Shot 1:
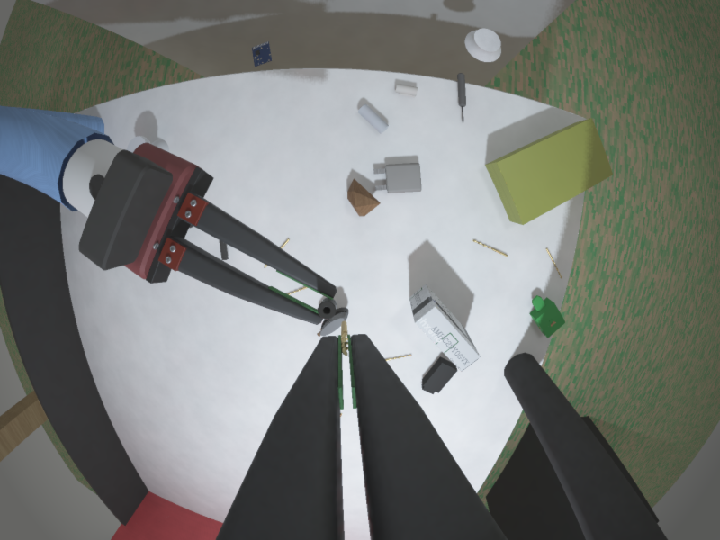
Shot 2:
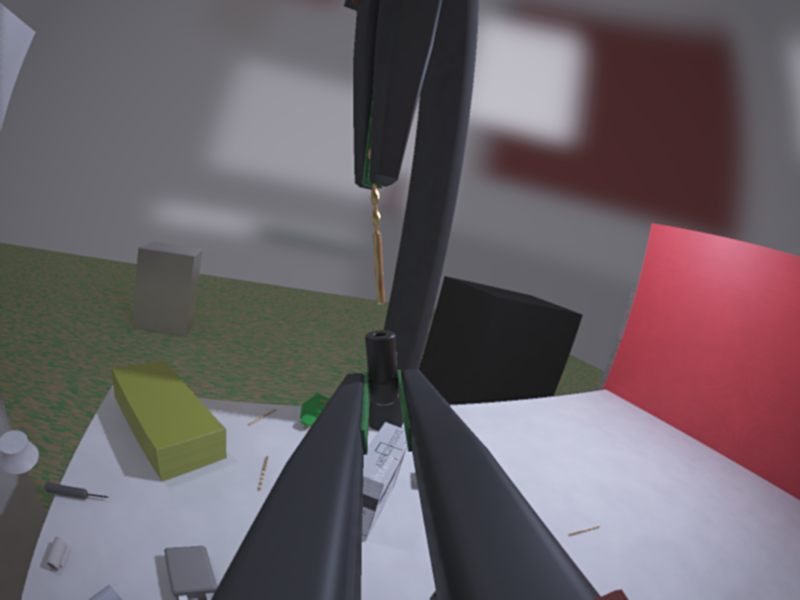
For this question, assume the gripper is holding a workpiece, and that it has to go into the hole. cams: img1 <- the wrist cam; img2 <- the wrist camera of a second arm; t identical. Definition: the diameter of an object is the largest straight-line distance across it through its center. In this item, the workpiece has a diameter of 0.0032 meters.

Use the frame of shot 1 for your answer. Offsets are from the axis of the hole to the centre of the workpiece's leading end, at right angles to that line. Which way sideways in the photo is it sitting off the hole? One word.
right
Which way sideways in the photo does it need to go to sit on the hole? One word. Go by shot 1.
left
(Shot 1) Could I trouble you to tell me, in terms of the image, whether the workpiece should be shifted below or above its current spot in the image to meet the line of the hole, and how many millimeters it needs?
Above, 6 mm
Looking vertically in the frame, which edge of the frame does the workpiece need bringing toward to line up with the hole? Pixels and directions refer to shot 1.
The top edge
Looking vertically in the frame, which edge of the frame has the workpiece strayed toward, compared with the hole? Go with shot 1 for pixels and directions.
The bottom edge
